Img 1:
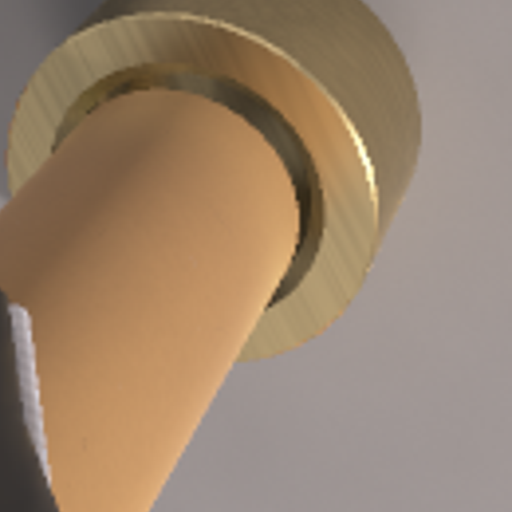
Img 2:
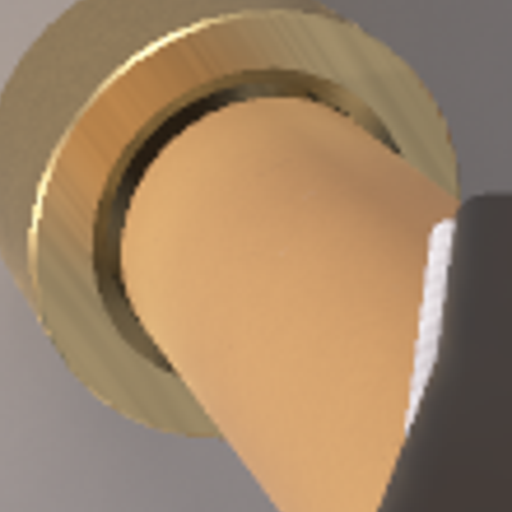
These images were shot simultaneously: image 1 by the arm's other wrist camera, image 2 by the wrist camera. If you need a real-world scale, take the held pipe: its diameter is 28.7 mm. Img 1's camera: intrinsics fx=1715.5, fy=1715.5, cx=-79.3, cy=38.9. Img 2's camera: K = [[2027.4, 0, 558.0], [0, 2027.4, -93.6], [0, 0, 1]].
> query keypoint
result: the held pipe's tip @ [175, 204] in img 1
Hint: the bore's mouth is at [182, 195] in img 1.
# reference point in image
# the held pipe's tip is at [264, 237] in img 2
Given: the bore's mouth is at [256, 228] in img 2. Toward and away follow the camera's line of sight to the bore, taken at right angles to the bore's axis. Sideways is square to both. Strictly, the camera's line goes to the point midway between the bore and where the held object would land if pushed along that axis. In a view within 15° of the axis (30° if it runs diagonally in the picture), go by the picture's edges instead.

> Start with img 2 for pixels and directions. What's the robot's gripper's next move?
It's lined up and straight, so slide it straight in.
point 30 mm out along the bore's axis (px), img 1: [90, 321]
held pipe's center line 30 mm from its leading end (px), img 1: [80, 334]
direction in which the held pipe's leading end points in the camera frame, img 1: [0.44, -0.36, 0.82]
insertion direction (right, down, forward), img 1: [0.44, -0.35, 0.83]
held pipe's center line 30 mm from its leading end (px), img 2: [373, 347]
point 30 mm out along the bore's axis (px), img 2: [361, 337]
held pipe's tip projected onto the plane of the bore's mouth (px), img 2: [256, 229]
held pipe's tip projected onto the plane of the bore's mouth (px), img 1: [182, 195]
